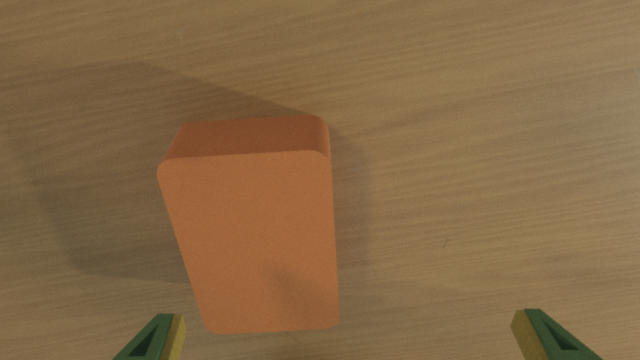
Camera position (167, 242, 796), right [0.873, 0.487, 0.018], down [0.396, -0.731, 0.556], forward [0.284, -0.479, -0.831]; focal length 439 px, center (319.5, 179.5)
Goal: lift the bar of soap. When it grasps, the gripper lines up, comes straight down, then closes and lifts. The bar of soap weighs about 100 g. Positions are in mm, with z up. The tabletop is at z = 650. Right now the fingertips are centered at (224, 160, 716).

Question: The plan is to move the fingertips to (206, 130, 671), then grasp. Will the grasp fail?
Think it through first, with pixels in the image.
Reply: Open fingertips: (141, 255) and (378, 253)
Their height above the table: 21 mm
Way in: clear.
The fingers overlap it by 5 mm from their tips.
Width at the pads: 56 mm
Once gripped, the pads press on it head-on.
Weight: about 100 g
Center of mass: (262, 233), 3 mm horizontally from the middle of where it's gripped
The pads can hold that.
Answer: No
